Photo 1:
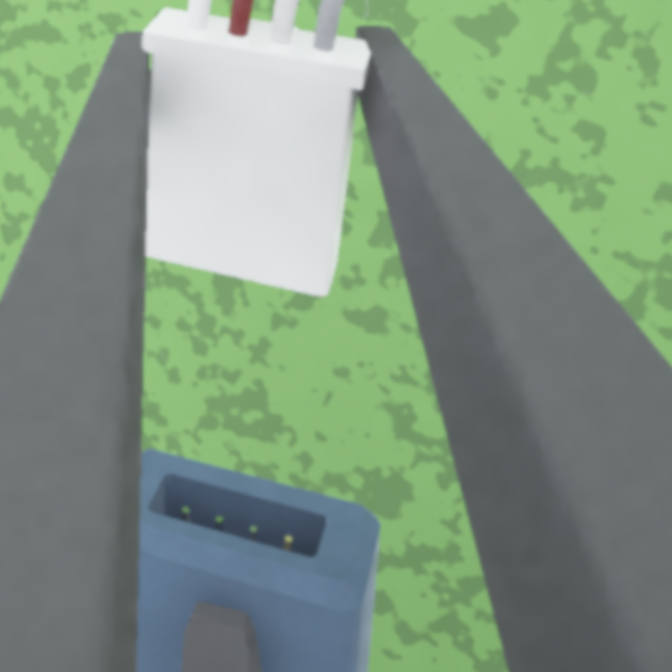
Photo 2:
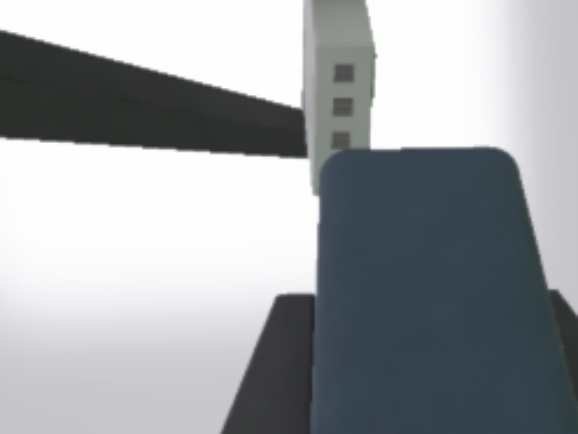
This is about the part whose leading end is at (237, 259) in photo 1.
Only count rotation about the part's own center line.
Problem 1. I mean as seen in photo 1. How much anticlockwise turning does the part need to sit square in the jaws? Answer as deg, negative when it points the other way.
16.5
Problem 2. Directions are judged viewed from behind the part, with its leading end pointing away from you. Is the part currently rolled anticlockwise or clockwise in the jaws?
Clockwise
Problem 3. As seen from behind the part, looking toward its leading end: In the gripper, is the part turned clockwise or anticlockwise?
Clockwise
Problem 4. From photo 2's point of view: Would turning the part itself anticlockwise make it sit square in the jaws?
No
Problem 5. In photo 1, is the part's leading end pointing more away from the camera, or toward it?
Away
